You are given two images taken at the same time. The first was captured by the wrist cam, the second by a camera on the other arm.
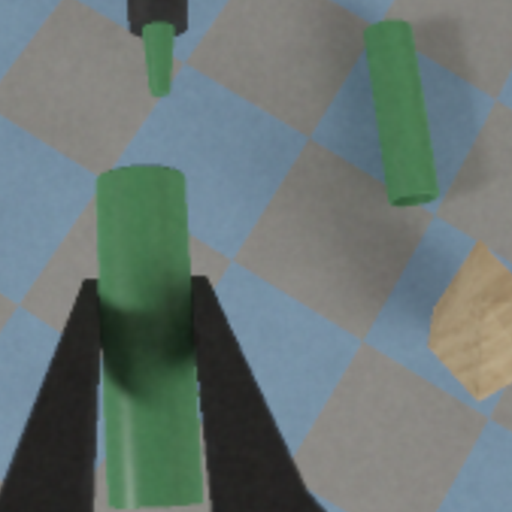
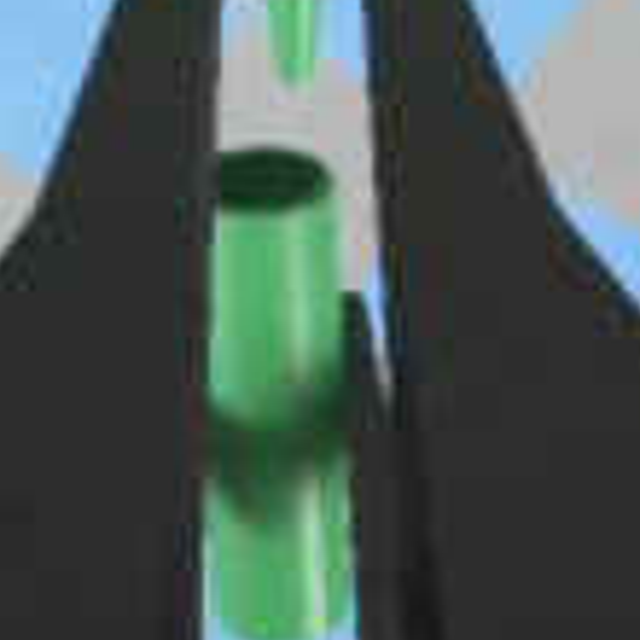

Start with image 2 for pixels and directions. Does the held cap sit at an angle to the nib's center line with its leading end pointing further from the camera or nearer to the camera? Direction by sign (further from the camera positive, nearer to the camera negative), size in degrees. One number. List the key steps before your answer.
Leading end at x=256, y=178
30 mm back along its center line: x=272, y=461
If it were straight, that would be at x=265, y=446
The difference has a component of 16.4 px nearer to the camera
At about 6.78 px/mm, that's 16.4 / 6.78 = 2.4 mm
Its tail end leans asin(2.4 / 30) = 5° that way, so its leading end points further from the camera
=> 5
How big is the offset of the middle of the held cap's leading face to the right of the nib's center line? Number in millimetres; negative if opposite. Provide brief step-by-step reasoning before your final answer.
Leading end at x=256, y=178, nib at x=294, y=75
Gap along the axis ≈ 11.9 mm
Pushed straight on, it lands at x=253, y=57
Its miss has a component of 40.5 px to the left
Scale that way ≈ 12.29 px/mm
Offset = 40.5 / 12.29 = 3.3 mm
=> -3.3
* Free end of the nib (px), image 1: x=160, y=93
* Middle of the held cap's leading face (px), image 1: x=140, y=177
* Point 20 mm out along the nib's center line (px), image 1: x=164, y=228
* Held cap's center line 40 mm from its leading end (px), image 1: x=153, y=452
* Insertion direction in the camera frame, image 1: [-0.03, -0.98, 0.21]
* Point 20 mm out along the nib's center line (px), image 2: x=298, y=277
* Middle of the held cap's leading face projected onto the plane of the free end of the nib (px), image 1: x=138, y=100
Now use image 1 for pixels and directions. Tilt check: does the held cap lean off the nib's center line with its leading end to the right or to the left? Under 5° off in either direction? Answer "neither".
neither
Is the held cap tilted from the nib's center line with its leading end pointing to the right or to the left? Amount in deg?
Left, 1°
